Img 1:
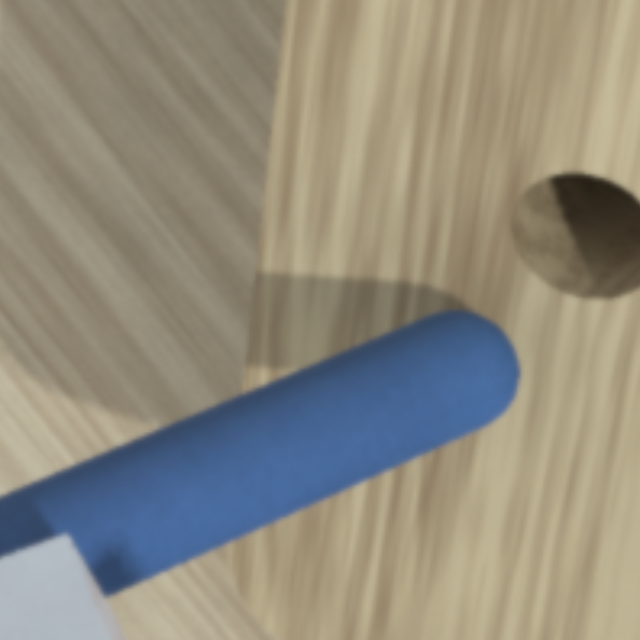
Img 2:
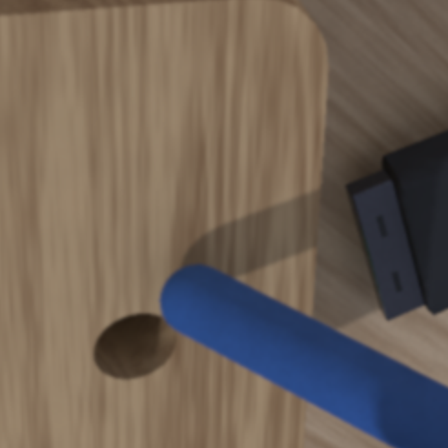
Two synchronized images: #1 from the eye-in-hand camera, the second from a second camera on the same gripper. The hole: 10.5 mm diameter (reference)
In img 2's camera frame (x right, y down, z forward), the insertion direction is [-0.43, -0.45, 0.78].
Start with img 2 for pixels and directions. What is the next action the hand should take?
Tilt the gripped part's rear end 31.6 deg left and 7.5 deg towards the camera, pivoting on its tip. Move the gripped part 6.5 mm left and 8.9 mm away from the camera. Then guide it straight in.
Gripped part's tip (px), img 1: [501, 351]
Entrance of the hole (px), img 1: [584, 236]
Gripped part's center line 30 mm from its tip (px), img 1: [172, 494]
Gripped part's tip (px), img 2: [171, 286]
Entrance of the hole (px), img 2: [135, 346]
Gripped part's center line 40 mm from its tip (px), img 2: [427, 420]
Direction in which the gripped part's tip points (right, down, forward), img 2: [-0.85, -0.31, 0.44]
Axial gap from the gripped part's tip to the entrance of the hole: 2.2 mm
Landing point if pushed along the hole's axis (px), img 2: [167, 276]
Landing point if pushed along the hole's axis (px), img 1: [508, 335]
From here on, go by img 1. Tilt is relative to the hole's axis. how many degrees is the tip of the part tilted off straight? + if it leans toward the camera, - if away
+8.4°
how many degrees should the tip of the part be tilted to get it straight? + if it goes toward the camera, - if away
-8.4°
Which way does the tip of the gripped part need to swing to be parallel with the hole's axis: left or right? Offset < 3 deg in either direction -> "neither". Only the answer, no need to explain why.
Left
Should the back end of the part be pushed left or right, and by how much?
Right, 31.3°
